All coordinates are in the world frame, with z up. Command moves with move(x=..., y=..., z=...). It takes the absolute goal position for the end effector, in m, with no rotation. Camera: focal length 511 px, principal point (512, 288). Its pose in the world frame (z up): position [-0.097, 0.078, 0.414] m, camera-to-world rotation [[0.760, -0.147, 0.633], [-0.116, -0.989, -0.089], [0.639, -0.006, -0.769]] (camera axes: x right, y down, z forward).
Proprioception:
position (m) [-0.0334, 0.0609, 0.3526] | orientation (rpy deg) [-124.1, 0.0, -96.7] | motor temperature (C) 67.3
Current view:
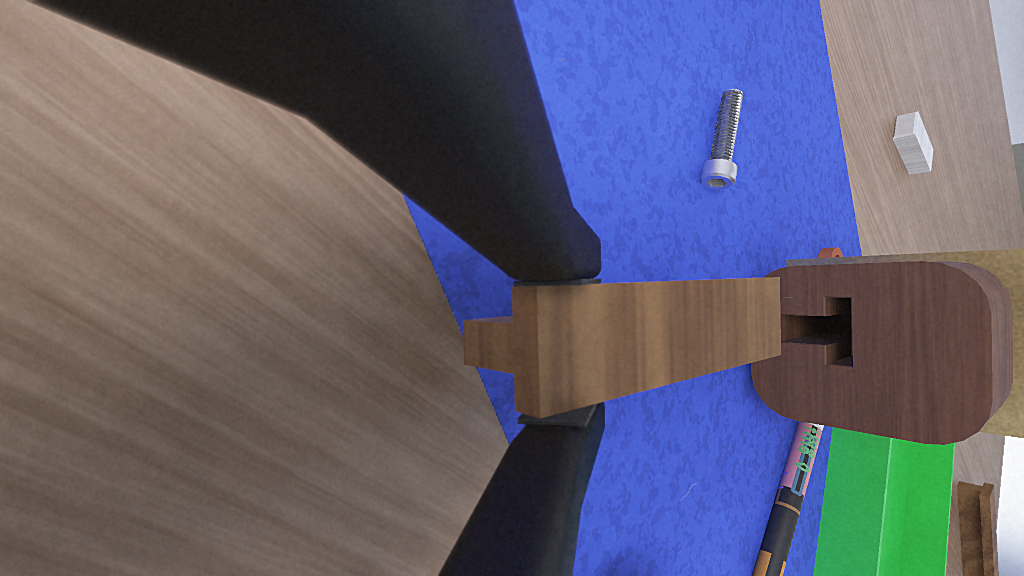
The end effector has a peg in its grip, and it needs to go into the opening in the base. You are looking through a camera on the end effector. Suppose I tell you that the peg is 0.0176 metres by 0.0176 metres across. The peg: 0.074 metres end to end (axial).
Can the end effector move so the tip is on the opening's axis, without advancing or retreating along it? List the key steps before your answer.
Now at [-0.0334, 0.0609, 0.3526]
Move by [-0.0008, -0.0065, 0.0025]
x: -0.0334 - 0.0008 = -0.0342
y: 0.0609 - 0.0065 = 0.0544
z: 0.3526 + 0.0025 = 0.3551
Answer: move(x=-0.0342, y=0.0544, z=0.3551)
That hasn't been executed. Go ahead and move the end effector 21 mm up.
move(x=-0.0334, y=0.0609, z=0.3736)
